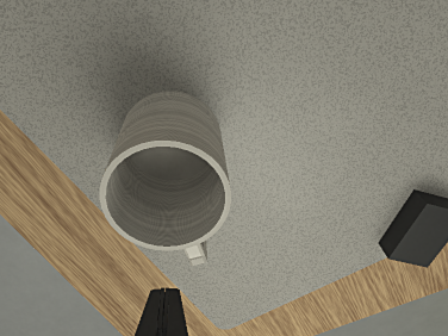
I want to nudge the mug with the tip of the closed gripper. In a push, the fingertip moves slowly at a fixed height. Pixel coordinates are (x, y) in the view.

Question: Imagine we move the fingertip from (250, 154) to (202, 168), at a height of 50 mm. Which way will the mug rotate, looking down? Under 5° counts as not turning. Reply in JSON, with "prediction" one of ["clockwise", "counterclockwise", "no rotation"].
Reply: {"prediction": "no rotation"}
